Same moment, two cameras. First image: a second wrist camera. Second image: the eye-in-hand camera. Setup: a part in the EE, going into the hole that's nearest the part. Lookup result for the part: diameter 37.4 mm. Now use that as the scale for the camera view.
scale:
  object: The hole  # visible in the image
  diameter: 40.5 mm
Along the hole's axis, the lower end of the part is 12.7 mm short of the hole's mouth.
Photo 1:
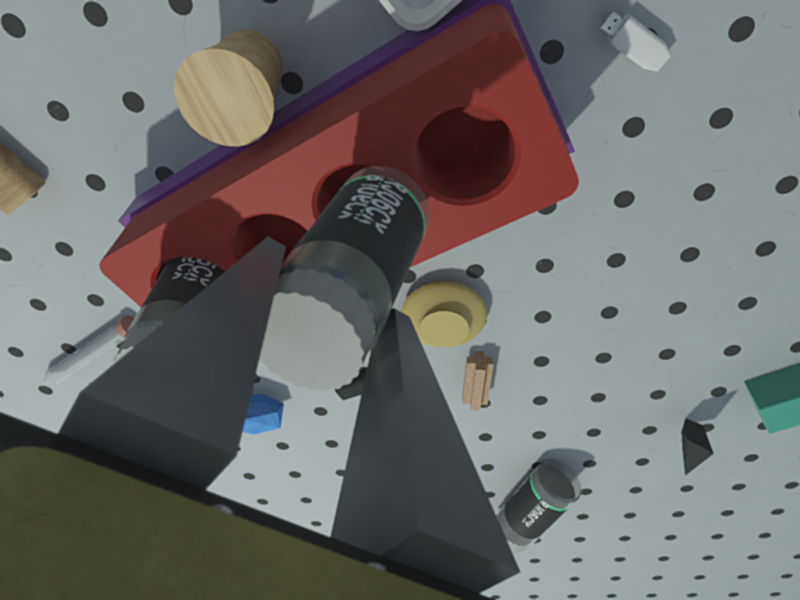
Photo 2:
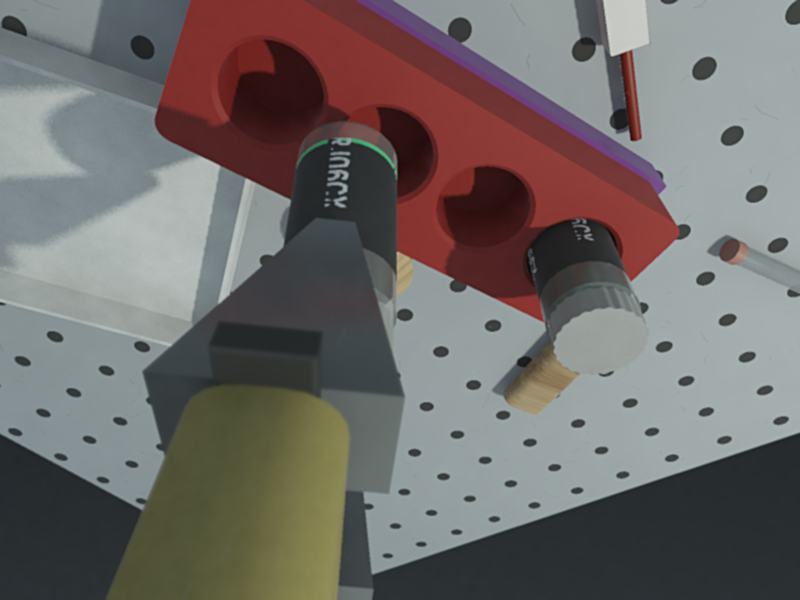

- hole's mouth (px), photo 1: (362, 209)
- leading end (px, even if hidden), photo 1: (385, 208)
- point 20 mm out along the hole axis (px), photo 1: (358, 235)
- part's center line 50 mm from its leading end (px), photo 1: (346, 273)
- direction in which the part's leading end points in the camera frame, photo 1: [0.24, -0.56, 0.79]
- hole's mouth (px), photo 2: (383, 157)
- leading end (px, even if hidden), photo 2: (348, 160)
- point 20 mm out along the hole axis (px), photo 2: (380, 181)
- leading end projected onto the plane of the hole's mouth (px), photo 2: (351, 145)
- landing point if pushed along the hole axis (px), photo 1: (387, 192)
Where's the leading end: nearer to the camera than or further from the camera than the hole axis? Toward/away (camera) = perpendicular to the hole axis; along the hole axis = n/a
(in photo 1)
nearer
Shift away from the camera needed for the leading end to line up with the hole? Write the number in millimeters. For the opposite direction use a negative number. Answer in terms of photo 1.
10.2
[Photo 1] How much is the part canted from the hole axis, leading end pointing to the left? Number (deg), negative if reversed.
-12
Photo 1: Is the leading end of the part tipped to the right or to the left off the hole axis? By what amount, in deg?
right, 12 degrees
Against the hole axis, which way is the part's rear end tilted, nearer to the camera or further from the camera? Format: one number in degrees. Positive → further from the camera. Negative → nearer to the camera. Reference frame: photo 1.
-3
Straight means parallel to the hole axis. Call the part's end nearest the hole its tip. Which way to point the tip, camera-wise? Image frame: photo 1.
Toward the camera.
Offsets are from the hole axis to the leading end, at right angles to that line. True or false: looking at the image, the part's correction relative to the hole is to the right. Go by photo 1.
False
